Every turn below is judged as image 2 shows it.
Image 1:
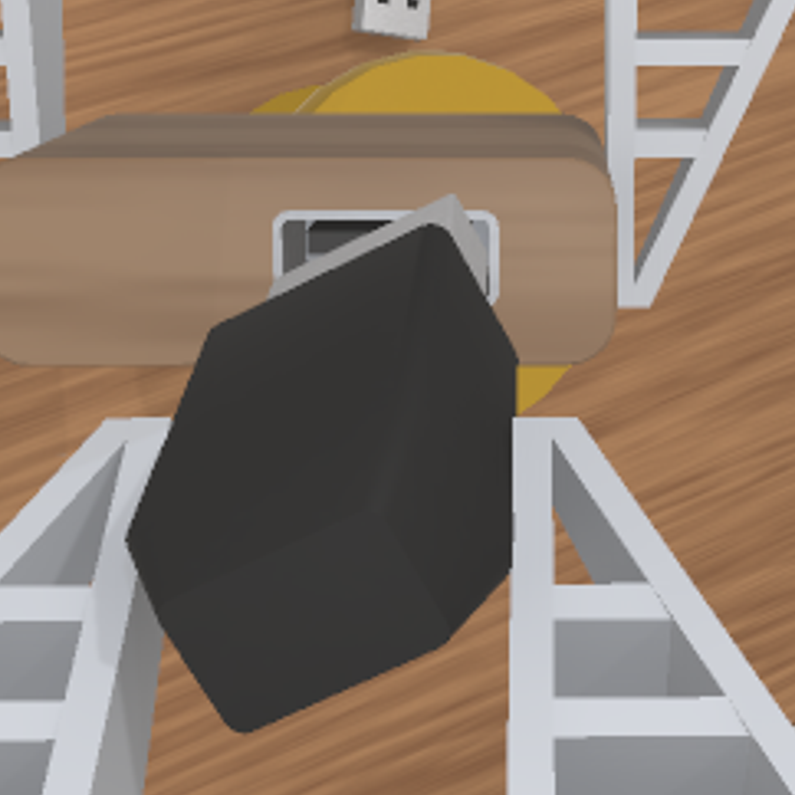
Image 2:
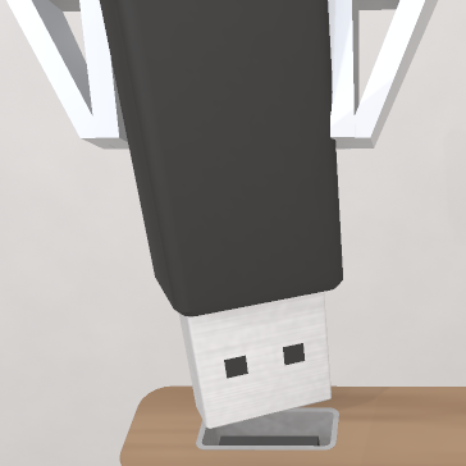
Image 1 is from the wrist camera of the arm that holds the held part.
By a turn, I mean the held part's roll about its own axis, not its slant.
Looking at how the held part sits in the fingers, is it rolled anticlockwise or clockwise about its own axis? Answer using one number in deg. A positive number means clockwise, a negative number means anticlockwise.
-26.8
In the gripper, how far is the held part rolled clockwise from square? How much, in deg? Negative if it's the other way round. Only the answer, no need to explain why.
-26.8
